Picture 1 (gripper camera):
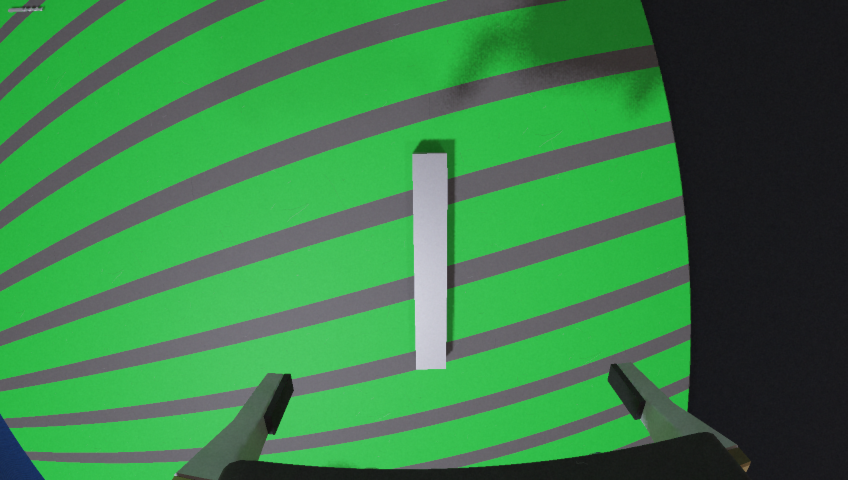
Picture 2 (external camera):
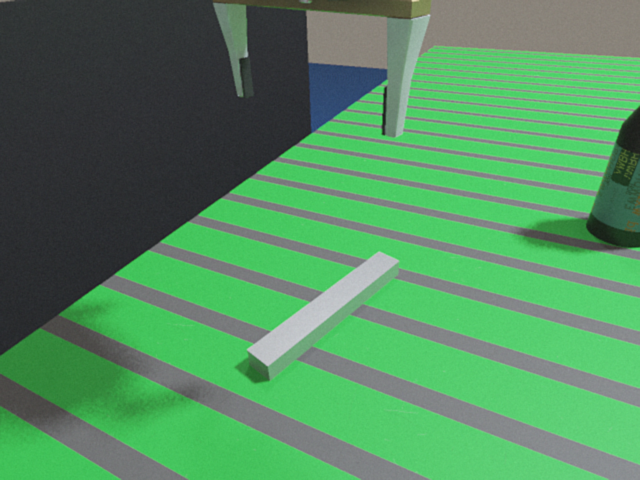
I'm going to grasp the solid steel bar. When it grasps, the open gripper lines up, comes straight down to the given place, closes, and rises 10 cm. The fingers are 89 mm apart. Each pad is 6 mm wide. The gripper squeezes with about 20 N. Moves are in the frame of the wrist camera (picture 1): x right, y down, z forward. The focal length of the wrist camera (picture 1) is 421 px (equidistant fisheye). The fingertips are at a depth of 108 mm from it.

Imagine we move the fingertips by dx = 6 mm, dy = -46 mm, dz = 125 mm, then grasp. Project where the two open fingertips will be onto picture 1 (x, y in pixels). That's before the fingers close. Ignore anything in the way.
(369, 226) and (527, 224)

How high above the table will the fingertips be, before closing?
6 mm

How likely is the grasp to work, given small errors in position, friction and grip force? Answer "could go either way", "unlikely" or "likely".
likely

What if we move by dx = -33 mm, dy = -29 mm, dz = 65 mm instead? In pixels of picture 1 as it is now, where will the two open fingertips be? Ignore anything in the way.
(263, 263) and (470, 262)

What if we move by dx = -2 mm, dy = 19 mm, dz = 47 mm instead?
(325, 387) and (551, 381)

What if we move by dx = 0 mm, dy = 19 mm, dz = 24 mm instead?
(317, 409) and (575, 401)

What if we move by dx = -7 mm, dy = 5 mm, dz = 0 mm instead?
(271, 396) and (585, 390)

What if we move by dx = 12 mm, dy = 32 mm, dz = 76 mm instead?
(371, 393) and (560, 386)

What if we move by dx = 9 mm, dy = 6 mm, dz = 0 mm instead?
(326, 402) and (634, 386)

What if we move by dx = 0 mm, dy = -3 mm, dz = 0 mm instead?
(292, 370) and (609, 360)
